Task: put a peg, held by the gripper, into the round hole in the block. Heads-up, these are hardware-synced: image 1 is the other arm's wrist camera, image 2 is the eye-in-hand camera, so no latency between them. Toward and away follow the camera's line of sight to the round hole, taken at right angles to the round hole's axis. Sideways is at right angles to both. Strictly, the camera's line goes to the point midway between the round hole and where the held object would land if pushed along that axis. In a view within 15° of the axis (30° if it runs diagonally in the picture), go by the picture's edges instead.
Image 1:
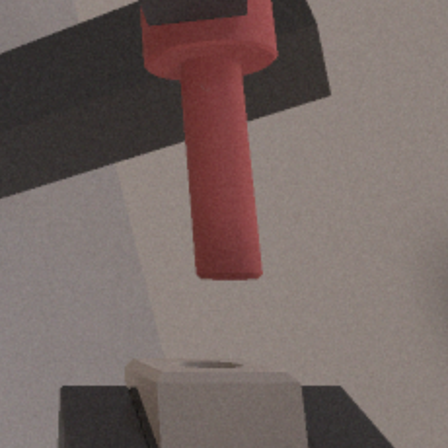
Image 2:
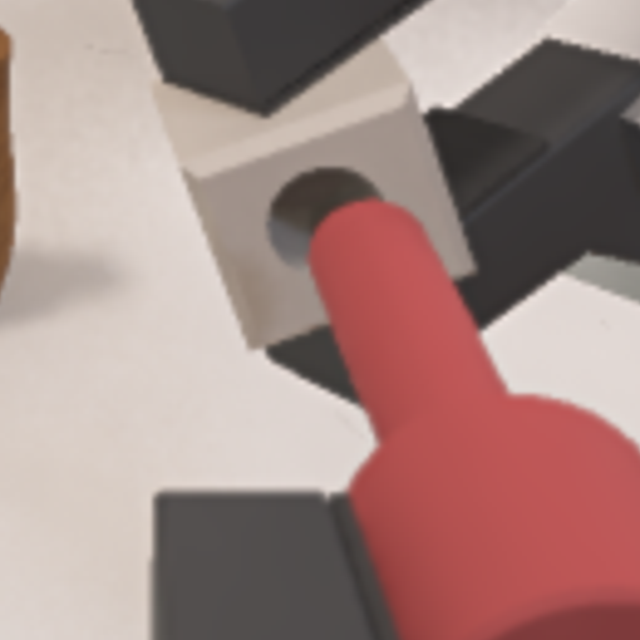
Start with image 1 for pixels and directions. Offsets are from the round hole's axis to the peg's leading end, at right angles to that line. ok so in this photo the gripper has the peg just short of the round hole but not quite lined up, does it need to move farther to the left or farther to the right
farther to the left

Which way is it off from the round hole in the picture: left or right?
Right

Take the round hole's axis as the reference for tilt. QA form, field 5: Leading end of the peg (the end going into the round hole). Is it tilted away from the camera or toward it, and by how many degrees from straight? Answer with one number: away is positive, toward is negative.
-2°

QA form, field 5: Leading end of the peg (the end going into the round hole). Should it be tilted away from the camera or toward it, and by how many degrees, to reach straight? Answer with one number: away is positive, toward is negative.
2°

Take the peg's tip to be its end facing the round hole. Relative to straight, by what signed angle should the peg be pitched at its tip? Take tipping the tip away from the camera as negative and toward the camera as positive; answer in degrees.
-2°
